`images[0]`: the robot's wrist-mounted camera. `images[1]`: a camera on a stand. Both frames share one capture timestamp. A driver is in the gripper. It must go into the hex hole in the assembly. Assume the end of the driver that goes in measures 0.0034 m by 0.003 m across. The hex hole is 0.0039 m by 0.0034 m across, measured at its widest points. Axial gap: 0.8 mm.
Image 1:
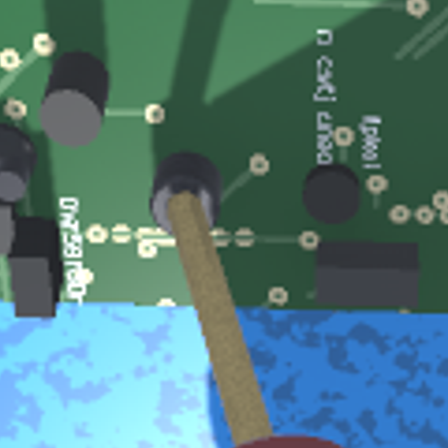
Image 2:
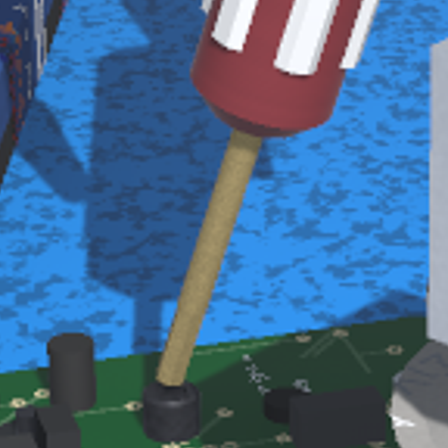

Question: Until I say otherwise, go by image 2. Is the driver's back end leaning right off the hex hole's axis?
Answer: yes
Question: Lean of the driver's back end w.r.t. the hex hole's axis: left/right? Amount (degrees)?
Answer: right, 17°
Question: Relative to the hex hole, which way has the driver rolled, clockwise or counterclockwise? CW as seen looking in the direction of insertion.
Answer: clockwise
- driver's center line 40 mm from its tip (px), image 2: (266, 77)
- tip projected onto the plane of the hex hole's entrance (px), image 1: (183, 200)
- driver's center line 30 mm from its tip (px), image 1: (251, 432)
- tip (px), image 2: (168, 379)
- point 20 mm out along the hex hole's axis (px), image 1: (166, 327)
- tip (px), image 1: (183, 204)
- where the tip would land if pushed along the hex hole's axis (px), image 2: (168, 386)
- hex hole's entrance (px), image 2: (170, 390)
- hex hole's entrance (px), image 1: (184, 210)
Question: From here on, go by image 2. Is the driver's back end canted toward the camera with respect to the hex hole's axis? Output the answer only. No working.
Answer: yes
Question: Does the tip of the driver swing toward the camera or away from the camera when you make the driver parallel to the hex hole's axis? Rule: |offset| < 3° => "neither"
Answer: toward
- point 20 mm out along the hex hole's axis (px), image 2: (165, 229)
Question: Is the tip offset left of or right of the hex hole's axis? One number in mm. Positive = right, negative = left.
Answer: -0.2
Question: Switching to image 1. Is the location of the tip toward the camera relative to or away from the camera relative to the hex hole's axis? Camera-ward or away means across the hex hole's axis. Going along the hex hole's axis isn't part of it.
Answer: toward
